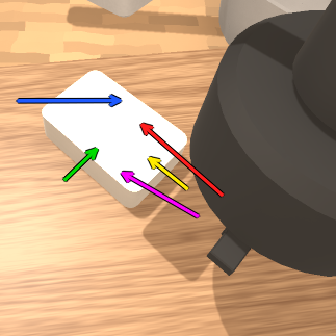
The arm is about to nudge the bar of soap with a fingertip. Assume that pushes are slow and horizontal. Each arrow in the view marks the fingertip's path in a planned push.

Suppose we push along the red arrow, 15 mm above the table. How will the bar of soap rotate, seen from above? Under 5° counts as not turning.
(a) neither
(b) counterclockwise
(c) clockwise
b
